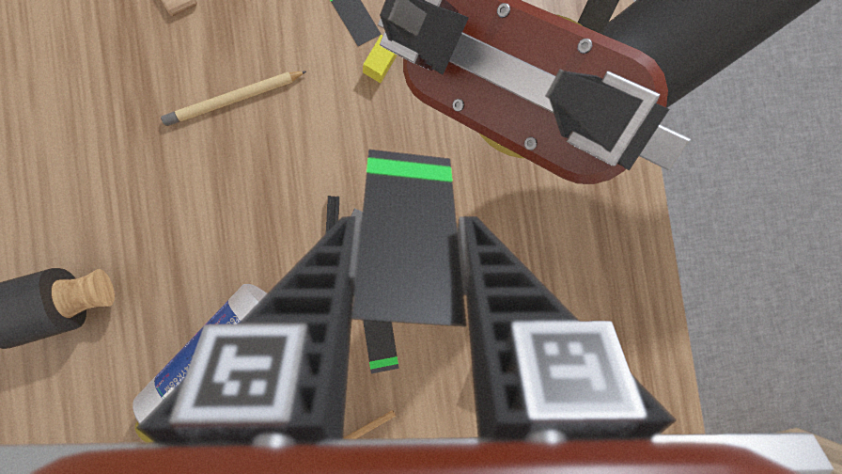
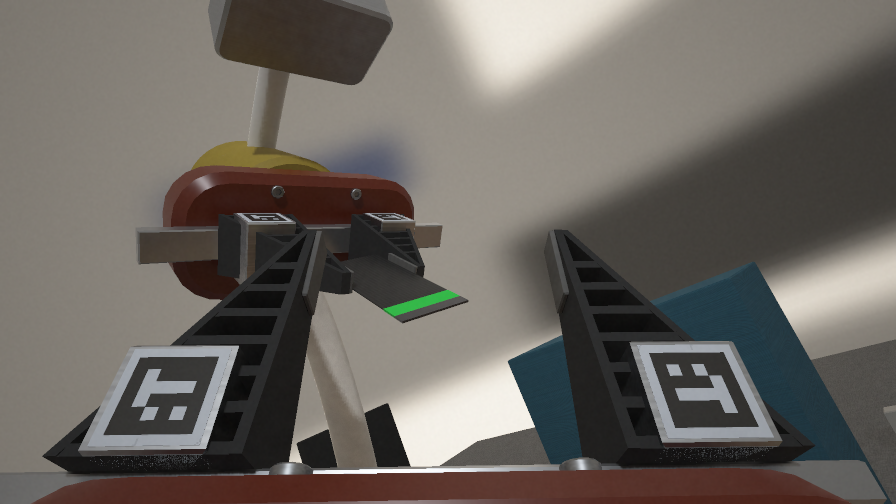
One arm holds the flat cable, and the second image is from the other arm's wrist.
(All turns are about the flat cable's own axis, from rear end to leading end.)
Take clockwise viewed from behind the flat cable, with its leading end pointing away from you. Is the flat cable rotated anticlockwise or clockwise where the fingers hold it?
Clockwise
